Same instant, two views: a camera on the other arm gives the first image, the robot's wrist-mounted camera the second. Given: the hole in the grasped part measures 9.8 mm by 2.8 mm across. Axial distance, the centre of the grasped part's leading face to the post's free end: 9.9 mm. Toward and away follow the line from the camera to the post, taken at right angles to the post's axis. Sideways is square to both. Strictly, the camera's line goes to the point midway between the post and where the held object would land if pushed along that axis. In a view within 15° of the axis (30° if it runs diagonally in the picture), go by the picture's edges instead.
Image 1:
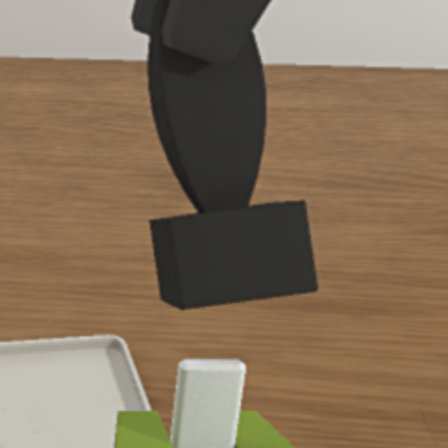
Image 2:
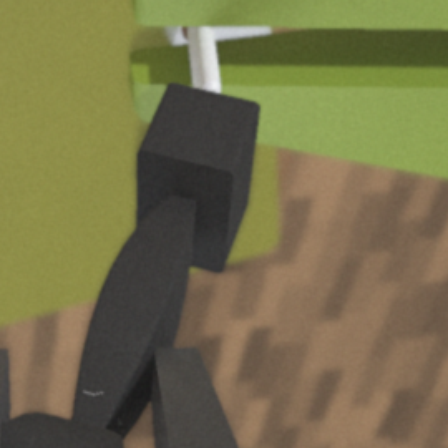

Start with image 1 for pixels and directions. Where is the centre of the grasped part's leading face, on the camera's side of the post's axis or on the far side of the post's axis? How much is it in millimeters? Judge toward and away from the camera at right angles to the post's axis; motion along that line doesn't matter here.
far side, 2 mm
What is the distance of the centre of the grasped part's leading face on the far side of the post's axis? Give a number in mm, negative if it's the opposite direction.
2
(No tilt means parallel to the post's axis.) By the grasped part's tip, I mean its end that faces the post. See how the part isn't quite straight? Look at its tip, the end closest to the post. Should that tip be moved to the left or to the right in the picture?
Left
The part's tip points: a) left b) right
b
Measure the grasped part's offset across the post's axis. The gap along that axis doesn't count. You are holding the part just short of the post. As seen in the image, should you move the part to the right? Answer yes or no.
No
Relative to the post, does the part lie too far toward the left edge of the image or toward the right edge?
It lies too far toward the right edge.
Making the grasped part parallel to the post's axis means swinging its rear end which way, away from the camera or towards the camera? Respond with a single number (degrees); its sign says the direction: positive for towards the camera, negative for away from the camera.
16
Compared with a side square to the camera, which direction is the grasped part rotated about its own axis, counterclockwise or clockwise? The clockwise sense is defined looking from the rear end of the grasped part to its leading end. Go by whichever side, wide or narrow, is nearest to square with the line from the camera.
counterclockwise
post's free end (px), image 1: (212, 361)
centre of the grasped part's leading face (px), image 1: (235, 296)
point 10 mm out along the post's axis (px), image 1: (220, 299)
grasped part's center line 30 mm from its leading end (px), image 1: (204, 85)
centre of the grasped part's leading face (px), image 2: (210, 145)
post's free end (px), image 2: (210, 114)
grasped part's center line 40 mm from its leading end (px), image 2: (107, 396)
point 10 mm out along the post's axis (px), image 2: (215, 161)
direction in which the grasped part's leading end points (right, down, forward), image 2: [0.32, -0.79, 0.53]
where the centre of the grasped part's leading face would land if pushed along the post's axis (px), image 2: (204, 99)
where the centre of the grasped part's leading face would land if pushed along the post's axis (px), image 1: (227, 358)
